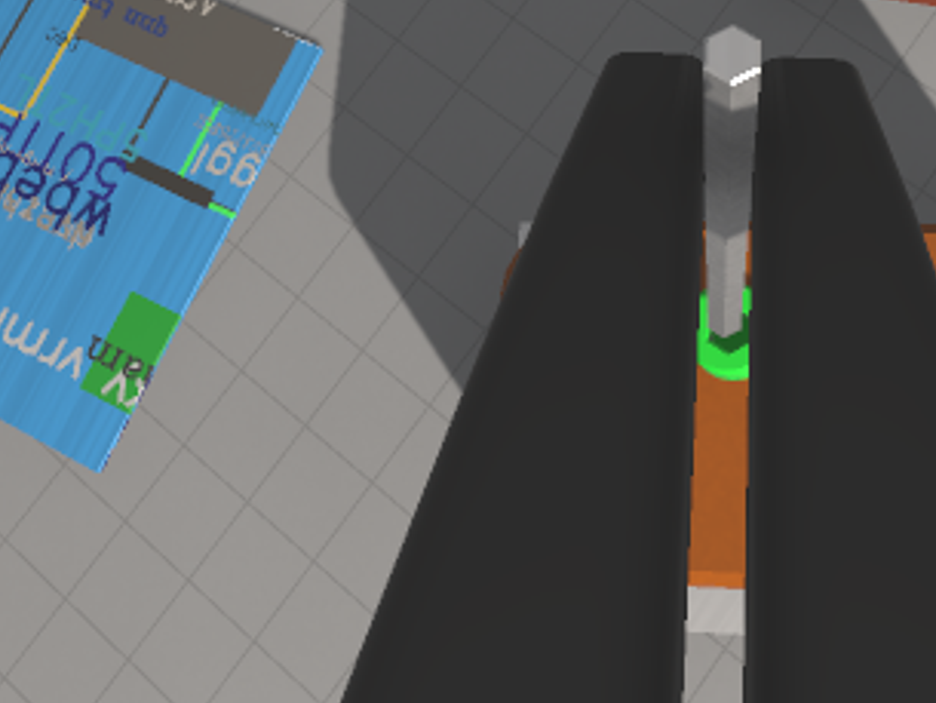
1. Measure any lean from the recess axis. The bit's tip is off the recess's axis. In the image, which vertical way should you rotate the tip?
Up
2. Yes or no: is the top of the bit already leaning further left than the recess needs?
no
